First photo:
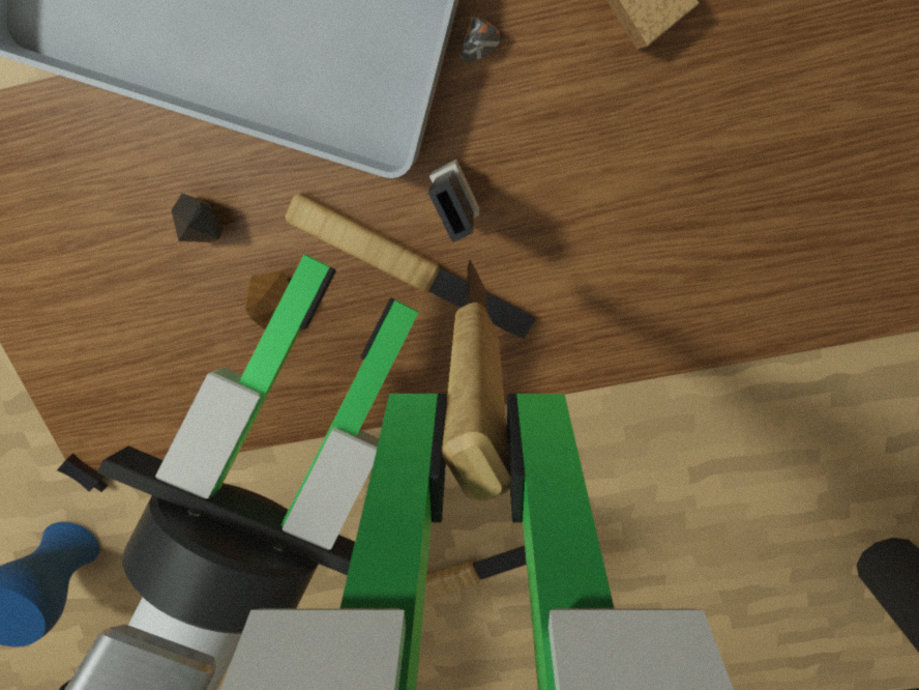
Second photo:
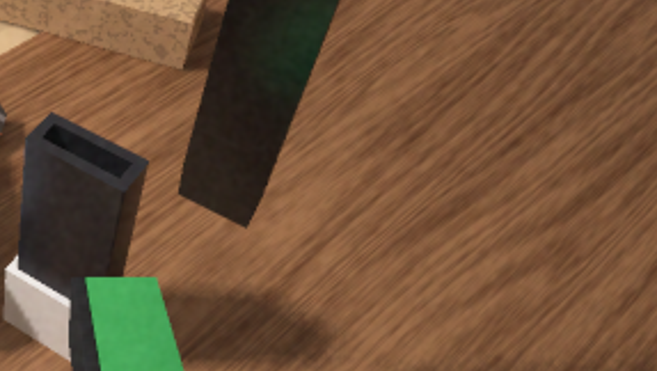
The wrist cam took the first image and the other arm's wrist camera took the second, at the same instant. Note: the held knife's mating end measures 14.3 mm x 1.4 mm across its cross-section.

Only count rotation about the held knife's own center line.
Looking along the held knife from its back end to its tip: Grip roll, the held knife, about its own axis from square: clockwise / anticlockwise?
Anticlockwise
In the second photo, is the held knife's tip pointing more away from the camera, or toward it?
Away
